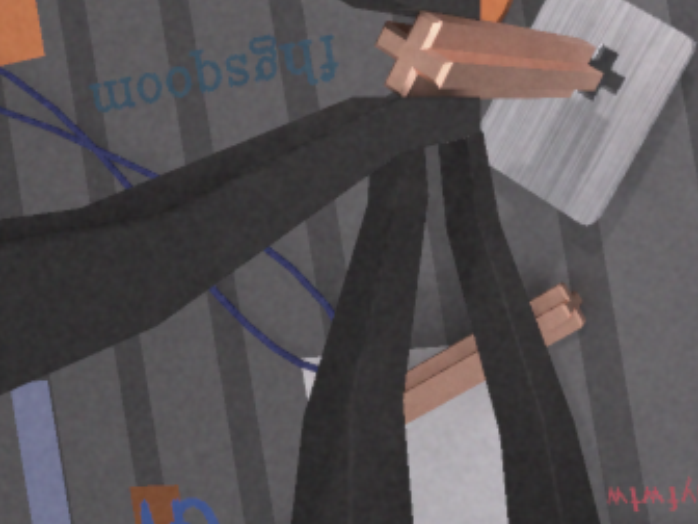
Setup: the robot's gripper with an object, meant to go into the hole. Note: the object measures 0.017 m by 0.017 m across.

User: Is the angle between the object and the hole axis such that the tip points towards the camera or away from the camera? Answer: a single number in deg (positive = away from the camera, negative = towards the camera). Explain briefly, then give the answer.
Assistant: Tip at (576,68)
50 mm back along its center line: (499,61)
If it were straight, that would be at (515,73)
The difference has a component of 15.0 px away from the camera
At about 3.98 px/mm, that's 15.0 / 3.98 = 3.8 mm
Its rear end leans asin(3.8 / 50) = 4° that way, so its tip points towards the camera
Final answer: -4
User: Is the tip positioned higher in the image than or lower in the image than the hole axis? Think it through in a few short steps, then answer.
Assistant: Tip at (576,68), hole at (596,73)
Gap along the axis ≈ 27.4 mm
Pushed straight in, it lands at (600,66)
Its miss has a component of 6.5 px up in the image
Scale that way ≈ 3.03 px/mm
Offset = 6.5 / 3.03 = 2.1 mm
Final answer: Higher
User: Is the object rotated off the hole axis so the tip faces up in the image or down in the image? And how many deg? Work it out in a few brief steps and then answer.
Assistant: Tip at (576,68)
50 mm back along its center line: (499,61)
If it were straight, that would be at (515,73)
The difference has a component of 13.5 px up in the image
At about 4.26 px/mm, that's 13.5 / 4.26 = 3.2 mm
Its rear end leans asin(3.2 / 50) = 4° that way, so its tip points down in the image
Final answer: 4 deg down
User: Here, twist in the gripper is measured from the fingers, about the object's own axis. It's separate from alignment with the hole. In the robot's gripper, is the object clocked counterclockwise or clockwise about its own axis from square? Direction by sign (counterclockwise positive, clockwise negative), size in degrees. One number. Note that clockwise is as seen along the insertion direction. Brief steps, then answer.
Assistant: Across its tip, its midline runs from (565,90) to (588,46)
Square in the fingers, that would run from (576,93) to (576,43)
So it's rolled about 29° clockwise
Final answer: -29
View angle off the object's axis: 21 deg
